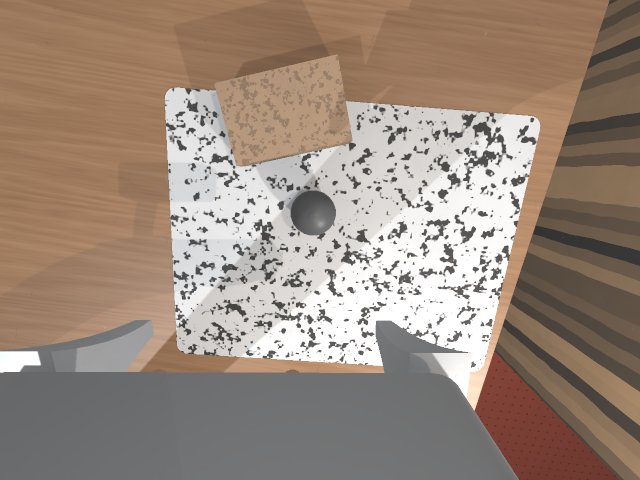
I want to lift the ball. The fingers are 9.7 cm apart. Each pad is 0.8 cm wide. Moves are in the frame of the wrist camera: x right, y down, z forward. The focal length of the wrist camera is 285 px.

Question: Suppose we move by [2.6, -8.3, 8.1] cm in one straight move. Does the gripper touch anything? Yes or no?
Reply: No

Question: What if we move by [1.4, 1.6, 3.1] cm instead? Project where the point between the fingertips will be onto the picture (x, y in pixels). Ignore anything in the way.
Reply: [301, 339]

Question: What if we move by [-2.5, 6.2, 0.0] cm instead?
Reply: [206, 470]
